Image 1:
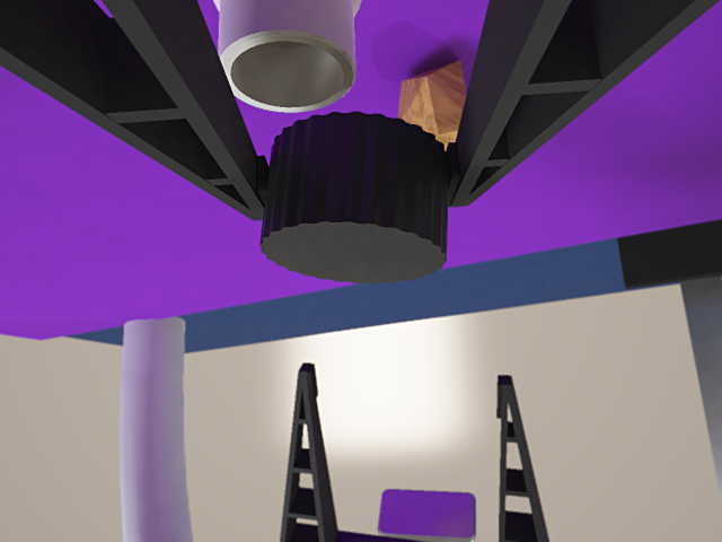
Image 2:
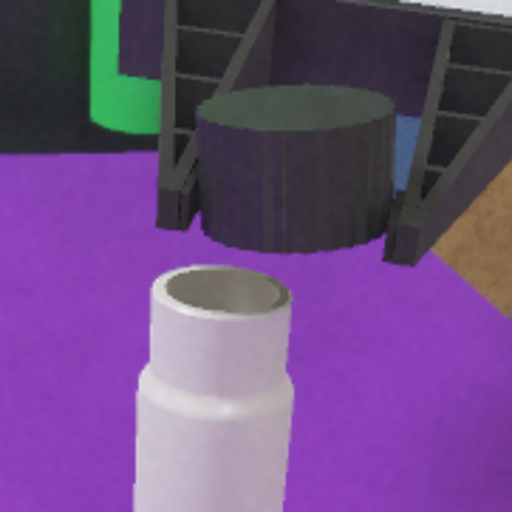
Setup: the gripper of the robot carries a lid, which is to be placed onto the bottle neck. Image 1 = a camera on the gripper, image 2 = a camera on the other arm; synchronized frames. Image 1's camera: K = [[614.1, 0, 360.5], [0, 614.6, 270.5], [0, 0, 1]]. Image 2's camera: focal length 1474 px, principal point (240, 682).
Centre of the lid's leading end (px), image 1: (360, 159)
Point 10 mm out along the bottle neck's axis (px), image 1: (287, 123)
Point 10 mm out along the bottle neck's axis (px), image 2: (225, 236)
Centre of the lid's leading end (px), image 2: (296, 224)
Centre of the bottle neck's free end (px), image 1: (287, 77)
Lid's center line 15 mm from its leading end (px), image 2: (295, 135)
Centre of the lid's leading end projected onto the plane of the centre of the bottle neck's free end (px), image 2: (288, 308)
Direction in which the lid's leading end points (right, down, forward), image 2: [0.03, 0.83, 0.55]
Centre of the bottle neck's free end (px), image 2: (222, 289)
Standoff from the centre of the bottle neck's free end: 15.5 mm
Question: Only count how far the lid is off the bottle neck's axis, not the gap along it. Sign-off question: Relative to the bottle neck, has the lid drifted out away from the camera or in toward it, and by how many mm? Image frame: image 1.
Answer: Out away from the camera, 4.1 mm
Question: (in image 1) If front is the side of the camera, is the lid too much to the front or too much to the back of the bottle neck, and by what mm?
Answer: Too much to the back, 4.1 mm.
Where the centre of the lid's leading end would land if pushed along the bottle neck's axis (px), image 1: (357, 89)
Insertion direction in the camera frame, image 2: [-0.07, 0.81, 0.58]
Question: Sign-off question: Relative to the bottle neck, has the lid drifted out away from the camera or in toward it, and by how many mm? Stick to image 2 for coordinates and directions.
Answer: In toward the camera, 6.7 mm
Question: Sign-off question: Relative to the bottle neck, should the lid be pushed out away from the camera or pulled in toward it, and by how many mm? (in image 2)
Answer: Out away from the camera, 6.7 mm
